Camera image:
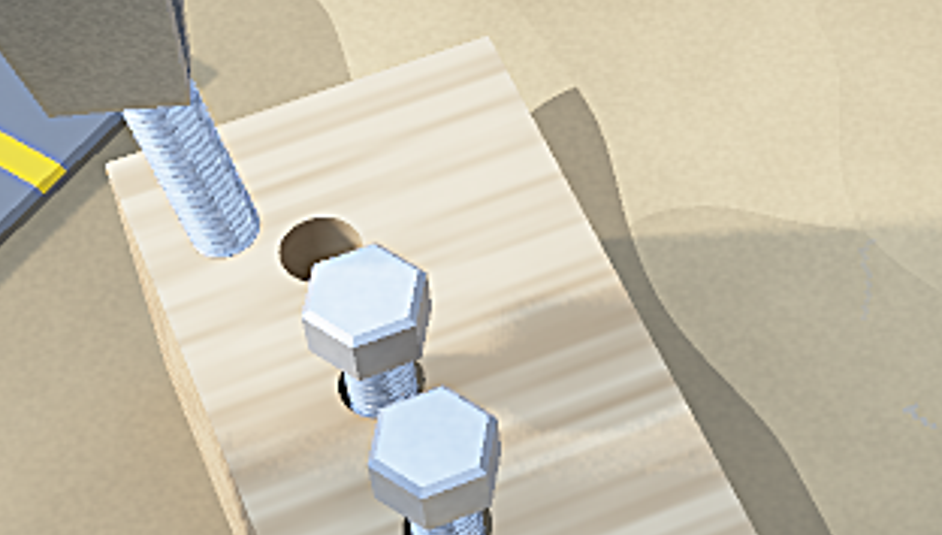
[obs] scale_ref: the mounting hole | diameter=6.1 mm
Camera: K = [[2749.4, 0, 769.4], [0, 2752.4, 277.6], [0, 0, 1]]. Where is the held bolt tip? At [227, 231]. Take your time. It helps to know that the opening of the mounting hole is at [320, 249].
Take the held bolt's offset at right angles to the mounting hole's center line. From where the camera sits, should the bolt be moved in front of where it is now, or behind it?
behind

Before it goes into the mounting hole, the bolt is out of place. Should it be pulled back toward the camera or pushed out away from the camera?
Pushed out

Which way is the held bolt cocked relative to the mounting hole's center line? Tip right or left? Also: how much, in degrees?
9° right

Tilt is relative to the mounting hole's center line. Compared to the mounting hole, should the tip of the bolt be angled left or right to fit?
Left.
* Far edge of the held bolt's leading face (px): [221, 206]
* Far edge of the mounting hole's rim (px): [312, 218]
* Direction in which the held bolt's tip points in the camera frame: [0.16, 0.60, 0.79]
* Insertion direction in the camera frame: [0.00, 0.61, 0.79]
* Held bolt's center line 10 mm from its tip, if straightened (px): [202, 136]
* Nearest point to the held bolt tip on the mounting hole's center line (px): [298, 145]
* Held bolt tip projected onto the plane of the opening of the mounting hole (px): [253, 334]
